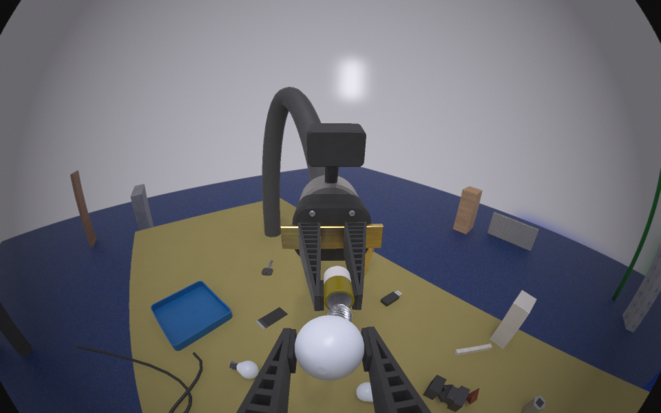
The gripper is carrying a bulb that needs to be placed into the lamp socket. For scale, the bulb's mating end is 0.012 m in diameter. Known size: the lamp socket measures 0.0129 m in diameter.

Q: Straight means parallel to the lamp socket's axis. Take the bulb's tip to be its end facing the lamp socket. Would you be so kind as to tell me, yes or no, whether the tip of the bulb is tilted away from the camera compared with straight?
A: Yes
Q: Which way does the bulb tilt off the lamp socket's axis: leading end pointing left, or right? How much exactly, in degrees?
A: Right, 11°
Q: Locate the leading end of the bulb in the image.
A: (340, 313)
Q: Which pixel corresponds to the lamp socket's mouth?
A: (339, 301)
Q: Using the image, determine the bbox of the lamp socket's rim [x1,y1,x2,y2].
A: [326, 292, 351, 310]
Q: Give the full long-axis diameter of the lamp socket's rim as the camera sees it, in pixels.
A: 25 px
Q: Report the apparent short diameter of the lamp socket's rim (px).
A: 18 px
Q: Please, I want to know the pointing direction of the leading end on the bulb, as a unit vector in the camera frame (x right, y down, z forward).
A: [0.20, -0.08, 0.98]
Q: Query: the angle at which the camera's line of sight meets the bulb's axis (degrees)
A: 32°
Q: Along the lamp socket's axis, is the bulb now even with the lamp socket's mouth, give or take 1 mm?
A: No
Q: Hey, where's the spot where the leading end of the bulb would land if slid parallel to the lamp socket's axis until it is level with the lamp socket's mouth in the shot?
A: (339, 301)
